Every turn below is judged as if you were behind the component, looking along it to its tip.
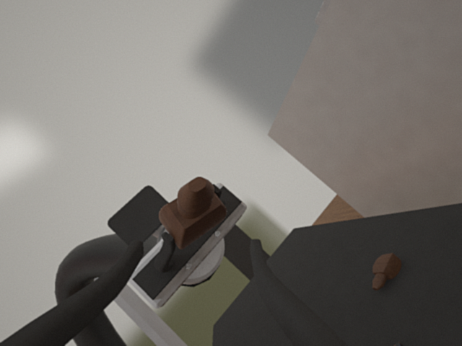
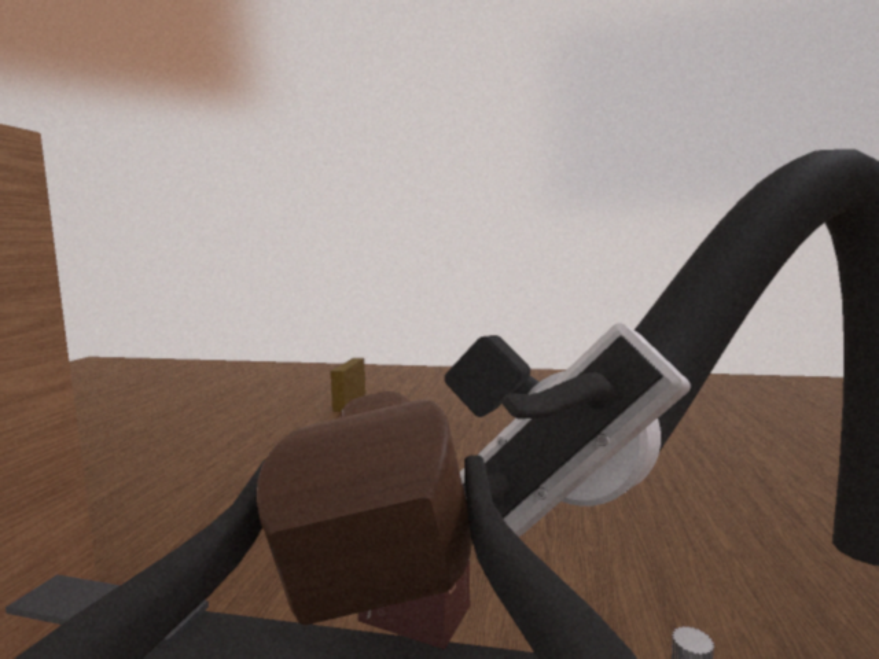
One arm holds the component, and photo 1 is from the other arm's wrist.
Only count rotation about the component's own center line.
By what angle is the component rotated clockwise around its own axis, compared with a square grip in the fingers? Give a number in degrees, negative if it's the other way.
-12

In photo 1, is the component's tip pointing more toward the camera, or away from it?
toward
